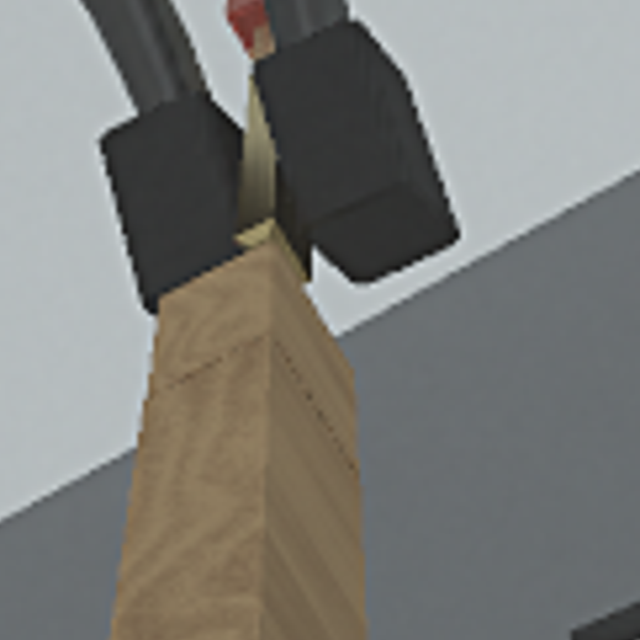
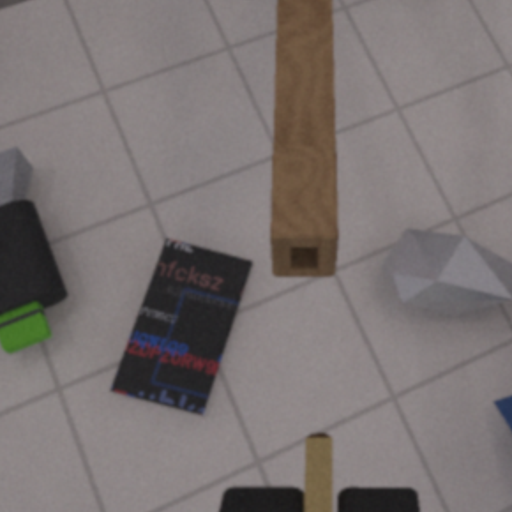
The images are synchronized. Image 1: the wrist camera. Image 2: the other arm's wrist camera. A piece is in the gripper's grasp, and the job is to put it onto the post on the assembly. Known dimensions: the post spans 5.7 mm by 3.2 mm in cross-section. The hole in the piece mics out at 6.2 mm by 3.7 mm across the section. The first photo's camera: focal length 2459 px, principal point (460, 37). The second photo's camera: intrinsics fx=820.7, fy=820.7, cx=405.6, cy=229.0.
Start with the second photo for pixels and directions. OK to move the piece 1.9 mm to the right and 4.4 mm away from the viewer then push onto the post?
Yes. It's already straight, so go ahead.
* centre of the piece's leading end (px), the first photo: (257, 337)
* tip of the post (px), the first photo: (272, 264)
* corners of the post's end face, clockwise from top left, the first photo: (249, 246), (268, 236), (295, 281), (276, 291)
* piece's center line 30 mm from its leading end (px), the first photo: (246, 583)
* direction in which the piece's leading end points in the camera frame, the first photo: [-0.06, -0.31, 0.95]
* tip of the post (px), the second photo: (318, 437)
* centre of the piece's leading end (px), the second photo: (304, 258)
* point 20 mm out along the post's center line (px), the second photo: (318, 291)
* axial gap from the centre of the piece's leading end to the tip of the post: 22.6 mm
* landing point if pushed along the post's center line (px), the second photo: (302, 427)
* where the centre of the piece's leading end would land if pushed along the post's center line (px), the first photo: (266, 203)
